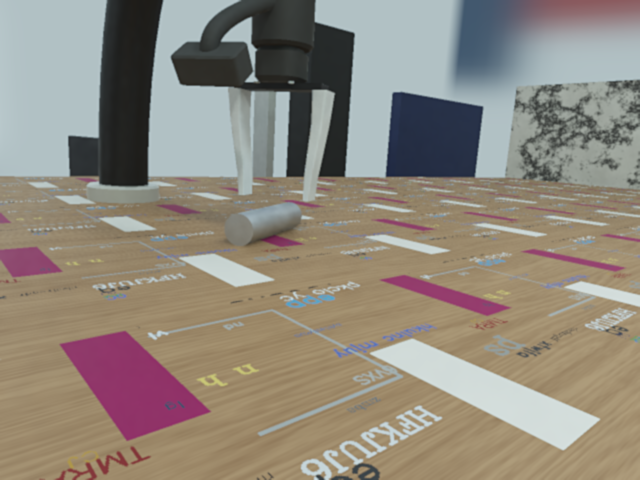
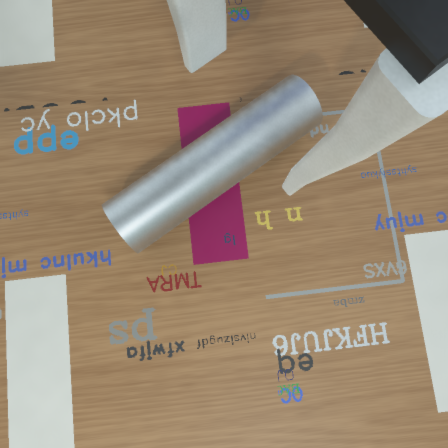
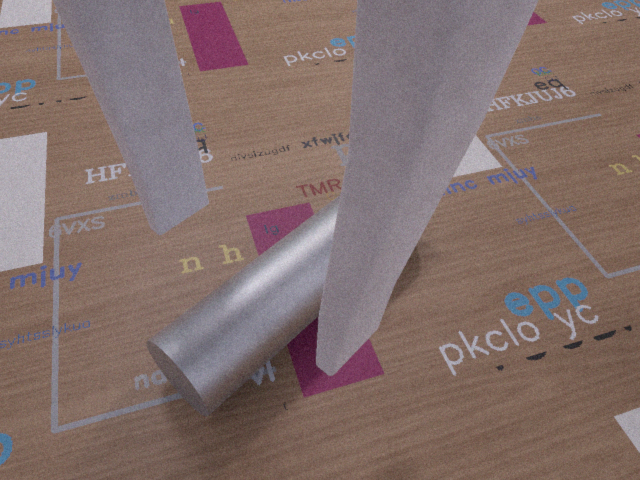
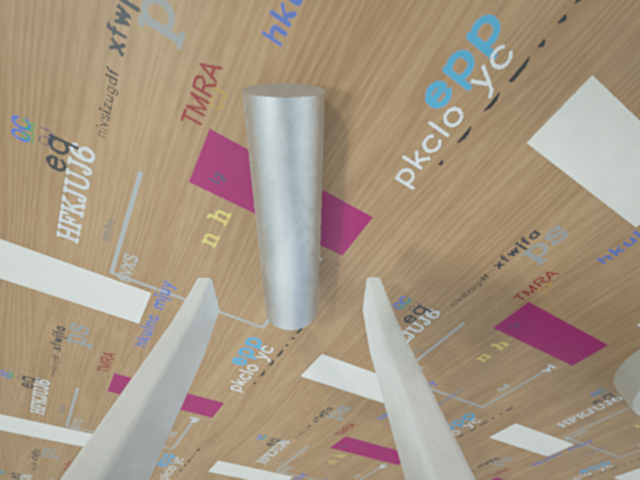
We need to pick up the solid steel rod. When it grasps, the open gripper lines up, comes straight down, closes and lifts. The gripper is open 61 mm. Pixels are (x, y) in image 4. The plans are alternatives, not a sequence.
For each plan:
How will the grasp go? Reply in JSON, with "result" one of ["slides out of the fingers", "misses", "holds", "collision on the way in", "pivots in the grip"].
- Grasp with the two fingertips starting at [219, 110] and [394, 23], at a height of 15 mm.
{"result": "slides out of the fingers"}
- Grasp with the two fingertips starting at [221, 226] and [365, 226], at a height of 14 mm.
{"result": "holds"}
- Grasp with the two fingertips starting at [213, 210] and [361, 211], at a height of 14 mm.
{"result": "holds"}
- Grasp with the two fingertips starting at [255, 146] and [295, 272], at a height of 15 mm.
{"result": "collision on the way in"}
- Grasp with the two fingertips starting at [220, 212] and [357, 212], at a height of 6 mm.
{"result": "holds"}
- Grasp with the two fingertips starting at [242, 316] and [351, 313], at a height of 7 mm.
{"result": "misses"}
